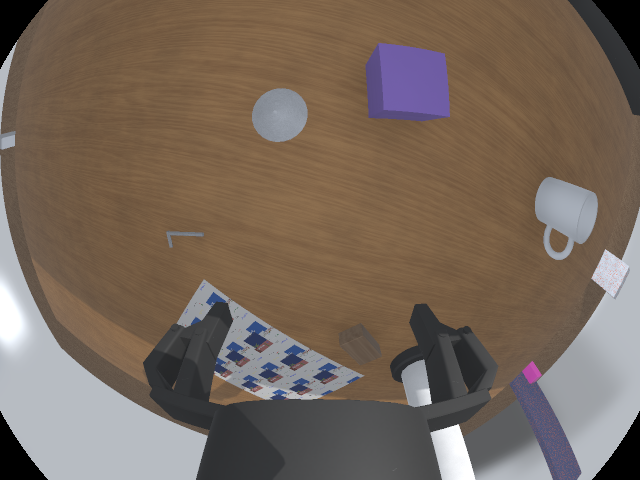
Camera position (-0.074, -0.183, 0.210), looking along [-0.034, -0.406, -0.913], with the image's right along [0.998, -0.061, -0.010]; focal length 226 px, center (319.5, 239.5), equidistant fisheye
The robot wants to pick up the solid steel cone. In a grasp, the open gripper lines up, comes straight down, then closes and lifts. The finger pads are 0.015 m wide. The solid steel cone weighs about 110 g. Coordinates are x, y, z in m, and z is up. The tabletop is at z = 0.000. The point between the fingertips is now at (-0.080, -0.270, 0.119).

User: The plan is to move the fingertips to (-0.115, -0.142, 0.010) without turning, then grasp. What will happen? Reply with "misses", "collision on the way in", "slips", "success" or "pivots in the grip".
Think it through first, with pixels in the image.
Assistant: Open fingertips: (217, 111) and (333, 102)
Their height above the table: 0.010 m
Way in: clear.
The fingers overlap it by 0.008 m from their tips.
They meet a corner or a slope.
That's too steep for friction to hold.
Answer: slips
